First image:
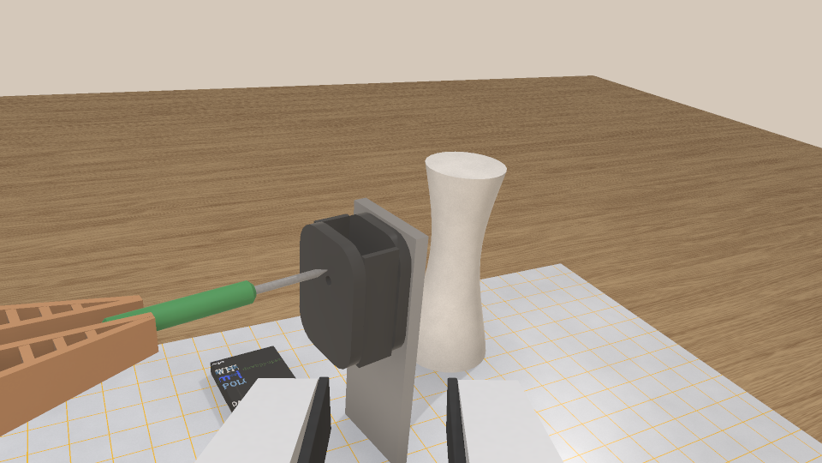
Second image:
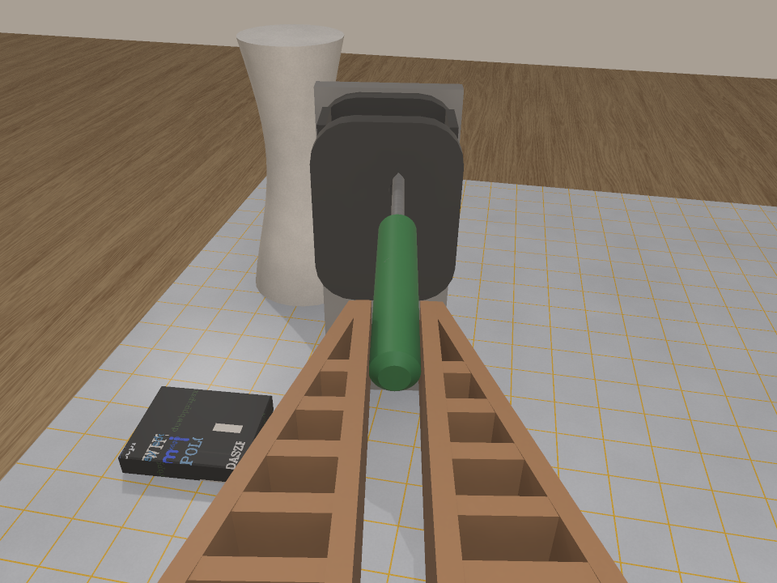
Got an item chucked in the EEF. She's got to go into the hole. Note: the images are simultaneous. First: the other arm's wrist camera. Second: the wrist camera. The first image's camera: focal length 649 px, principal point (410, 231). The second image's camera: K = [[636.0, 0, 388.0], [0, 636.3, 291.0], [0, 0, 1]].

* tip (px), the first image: (327, 270)
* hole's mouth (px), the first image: (328, 280)
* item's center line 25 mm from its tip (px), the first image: (279, 283)
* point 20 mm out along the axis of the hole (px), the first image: (291, 291)
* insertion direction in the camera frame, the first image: [0.79, -0.20, 0.57]
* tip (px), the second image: (398, 173)
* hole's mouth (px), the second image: (396, 189)
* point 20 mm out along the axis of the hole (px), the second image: (396, 216)
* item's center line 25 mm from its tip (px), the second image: (397, 207)
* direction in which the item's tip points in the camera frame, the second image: [0.02, -0.56, 0.83]
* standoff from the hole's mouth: 1.2 mm
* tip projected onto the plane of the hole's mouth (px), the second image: (398, 172)
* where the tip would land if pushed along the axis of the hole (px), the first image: (329, 269)
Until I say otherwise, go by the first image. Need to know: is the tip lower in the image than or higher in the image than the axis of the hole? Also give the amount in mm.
higher, 5.0 mm
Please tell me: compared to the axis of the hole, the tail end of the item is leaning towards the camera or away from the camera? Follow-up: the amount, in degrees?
away, 1°
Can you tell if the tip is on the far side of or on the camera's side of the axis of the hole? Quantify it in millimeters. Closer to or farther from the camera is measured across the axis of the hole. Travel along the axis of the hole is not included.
camera's side, 3.9 mm
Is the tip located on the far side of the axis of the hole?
no
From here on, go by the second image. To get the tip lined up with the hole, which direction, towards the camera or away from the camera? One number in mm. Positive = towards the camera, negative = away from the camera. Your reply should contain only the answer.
-6.3
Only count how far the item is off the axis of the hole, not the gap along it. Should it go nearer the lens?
No
